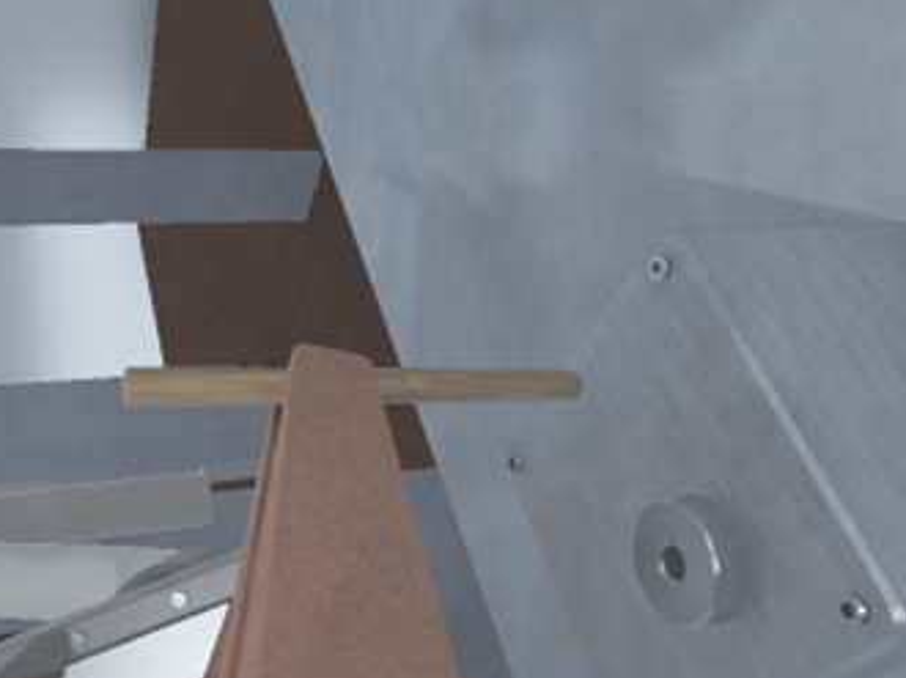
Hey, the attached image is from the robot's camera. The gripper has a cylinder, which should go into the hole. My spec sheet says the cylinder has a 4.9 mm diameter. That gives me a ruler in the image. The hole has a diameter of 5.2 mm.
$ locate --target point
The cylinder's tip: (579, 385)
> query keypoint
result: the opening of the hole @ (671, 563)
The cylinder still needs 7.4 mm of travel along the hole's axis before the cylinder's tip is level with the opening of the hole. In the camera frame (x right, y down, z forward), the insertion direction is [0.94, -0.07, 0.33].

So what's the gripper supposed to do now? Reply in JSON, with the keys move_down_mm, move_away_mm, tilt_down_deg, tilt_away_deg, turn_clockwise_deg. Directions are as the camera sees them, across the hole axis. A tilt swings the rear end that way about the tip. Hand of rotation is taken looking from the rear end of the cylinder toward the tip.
{"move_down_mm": 27.7, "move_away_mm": -5.1, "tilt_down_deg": 3, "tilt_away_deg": 6, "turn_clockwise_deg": 0}
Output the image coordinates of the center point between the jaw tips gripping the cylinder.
(319, 379)
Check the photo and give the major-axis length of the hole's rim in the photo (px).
37 px
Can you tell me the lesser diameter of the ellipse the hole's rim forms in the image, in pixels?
22 px
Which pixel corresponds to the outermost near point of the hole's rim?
(683, 563)
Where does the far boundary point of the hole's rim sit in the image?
(660, 563)
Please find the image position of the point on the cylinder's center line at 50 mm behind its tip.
(271, 386)
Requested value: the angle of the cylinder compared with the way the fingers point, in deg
74°
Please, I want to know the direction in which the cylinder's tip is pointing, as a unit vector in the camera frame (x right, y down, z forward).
[0.91, 0.01, 0.42]
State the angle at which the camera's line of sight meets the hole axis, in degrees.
53°
